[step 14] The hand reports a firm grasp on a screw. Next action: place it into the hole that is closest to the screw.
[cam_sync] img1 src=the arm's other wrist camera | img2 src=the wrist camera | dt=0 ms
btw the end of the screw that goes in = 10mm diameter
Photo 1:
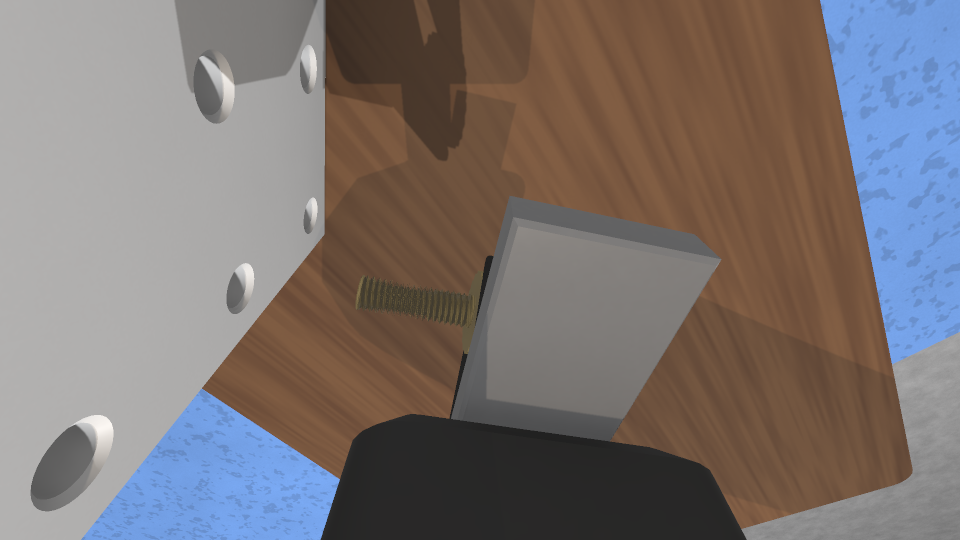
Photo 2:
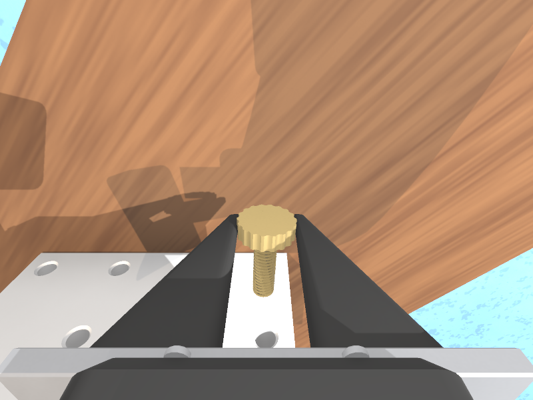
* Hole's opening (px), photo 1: [241, 288]
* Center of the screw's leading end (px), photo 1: [359, 292]
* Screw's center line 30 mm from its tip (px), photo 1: [466, 310]
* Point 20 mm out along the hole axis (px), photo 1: [321, 302]
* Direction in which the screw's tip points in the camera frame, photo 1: [-0.97, -0.19, -0.18]
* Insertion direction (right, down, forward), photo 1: [-0.98, -0.18, -0.11]
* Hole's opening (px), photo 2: [265, 337]
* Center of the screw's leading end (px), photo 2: [263, 289]
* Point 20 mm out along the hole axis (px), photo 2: [265, 311]
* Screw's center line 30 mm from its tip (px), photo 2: [266, 236]
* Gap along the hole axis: 27.9 mm
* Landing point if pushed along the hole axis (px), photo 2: [263, 326]
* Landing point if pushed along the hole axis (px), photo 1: [252, 273]
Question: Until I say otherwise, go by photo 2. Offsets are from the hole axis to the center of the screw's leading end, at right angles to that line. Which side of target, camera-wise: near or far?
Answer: Far.
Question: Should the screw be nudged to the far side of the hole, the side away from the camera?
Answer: No
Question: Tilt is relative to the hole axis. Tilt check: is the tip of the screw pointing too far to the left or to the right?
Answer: left
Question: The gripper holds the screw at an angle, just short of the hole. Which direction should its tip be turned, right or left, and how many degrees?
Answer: Right, 3 degrees
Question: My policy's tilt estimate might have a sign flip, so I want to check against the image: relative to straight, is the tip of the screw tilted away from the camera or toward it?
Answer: The tip is tilted toward the camera.
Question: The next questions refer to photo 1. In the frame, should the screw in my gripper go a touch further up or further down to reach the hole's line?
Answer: down
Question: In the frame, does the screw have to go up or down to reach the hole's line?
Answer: It has to go down in the frame.
